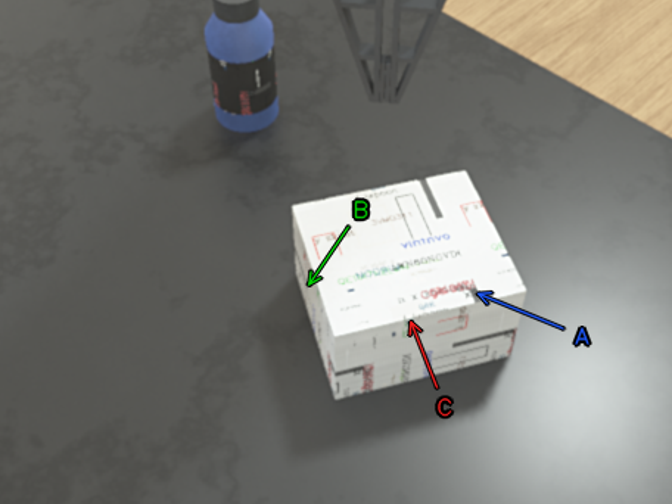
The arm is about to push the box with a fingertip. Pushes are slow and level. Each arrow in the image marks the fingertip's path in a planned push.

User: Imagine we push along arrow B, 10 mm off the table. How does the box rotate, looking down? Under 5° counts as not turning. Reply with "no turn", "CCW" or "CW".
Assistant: CCW
